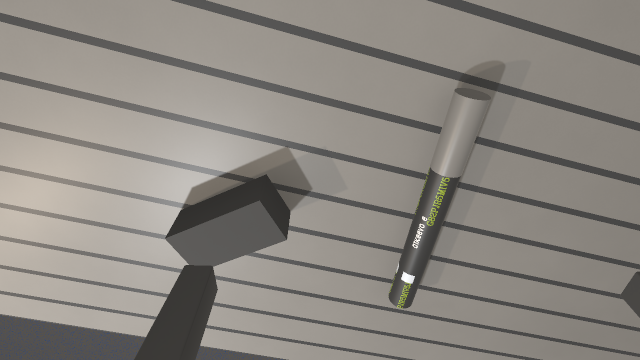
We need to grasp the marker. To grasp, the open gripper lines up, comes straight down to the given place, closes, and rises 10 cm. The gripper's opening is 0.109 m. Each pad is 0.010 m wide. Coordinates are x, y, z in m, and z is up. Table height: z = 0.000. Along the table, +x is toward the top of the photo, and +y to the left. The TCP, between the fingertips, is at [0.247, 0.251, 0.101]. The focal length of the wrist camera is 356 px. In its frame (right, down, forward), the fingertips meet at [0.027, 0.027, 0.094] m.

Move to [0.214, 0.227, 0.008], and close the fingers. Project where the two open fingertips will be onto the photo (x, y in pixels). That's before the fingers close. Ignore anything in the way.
[314, 188] and [519, 191]

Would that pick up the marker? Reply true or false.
true
